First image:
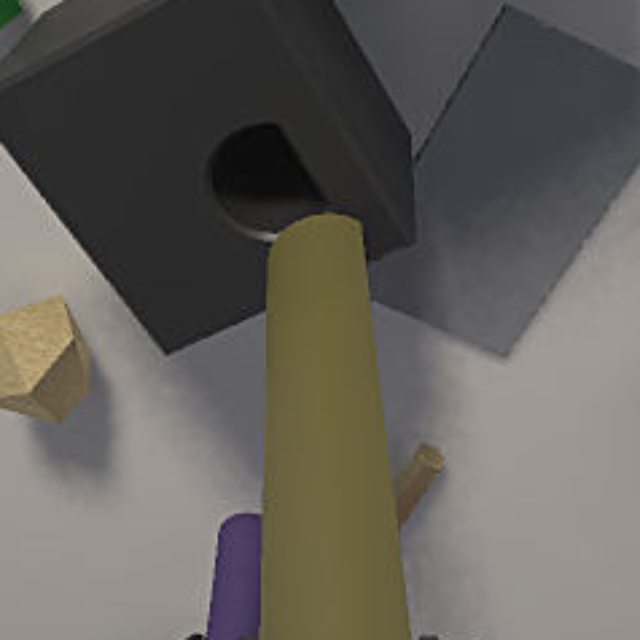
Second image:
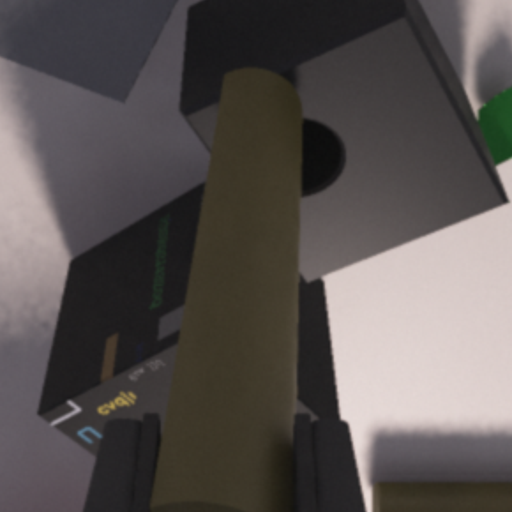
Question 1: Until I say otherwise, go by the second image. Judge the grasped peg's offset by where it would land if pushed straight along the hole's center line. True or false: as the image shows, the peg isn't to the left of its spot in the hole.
False
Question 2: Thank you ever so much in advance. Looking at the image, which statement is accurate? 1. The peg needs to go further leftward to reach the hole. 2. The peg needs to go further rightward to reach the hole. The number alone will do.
2
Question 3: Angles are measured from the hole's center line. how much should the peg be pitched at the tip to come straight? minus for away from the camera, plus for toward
+2.6°
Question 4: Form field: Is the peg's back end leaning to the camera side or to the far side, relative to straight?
The back end leans 2.6° to the camera side.
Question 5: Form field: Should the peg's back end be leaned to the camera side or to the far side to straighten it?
The back end should be leaned 2.6° to the far side.
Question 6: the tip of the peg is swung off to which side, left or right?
right
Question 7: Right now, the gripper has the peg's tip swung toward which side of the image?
Right
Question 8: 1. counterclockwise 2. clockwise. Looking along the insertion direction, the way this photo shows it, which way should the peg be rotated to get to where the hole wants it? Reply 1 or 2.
1
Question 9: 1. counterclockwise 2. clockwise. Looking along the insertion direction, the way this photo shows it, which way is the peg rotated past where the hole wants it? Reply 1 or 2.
2
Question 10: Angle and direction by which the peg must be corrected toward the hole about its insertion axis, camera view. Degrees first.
28.7° counterclockwise
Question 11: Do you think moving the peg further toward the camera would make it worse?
Yes
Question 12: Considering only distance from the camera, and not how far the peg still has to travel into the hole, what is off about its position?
It is too close to the camera
